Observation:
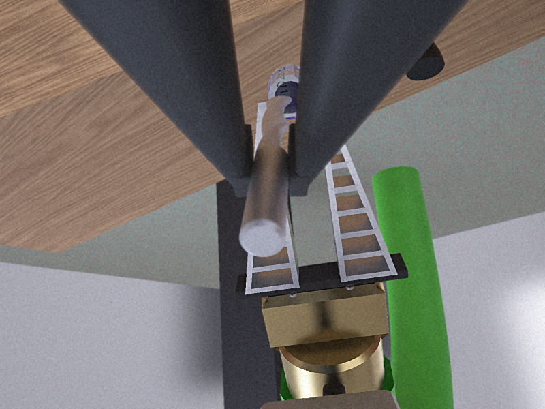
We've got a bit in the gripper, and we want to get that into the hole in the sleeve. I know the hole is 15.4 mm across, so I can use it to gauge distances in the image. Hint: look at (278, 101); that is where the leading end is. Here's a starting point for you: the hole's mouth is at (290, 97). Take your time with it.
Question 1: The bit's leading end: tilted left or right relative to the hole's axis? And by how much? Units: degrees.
Right, 1°
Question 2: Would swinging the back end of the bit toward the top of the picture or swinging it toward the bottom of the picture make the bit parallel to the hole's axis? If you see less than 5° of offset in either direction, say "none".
Up
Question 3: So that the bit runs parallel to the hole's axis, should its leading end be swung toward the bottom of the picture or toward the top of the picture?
Down
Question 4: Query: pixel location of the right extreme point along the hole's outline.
(306, 97)
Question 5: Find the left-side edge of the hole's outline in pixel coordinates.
(274, 97)
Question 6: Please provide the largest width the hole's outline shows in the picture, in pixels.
32 px
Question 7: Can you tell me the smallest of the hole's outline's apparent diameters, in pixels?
32 px
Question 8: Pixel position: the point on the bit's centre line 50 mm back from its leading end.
(273, 148)
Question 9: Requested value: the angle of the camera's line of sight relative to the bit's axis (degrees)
20°
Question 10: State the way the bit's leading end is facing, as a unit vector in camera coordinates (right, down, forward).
[0.05, -0.53, 0.85]
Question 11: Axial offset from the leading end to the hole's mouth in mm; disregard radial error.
Hard to tell from nearly end-on: about 0 to 15 mm. A side view would help.
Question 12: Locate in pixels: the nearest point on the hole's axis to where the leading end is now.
(290, 101)
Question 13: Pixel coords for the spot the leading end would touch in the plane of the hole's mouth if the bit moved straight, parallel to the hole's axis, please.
(279, 97)
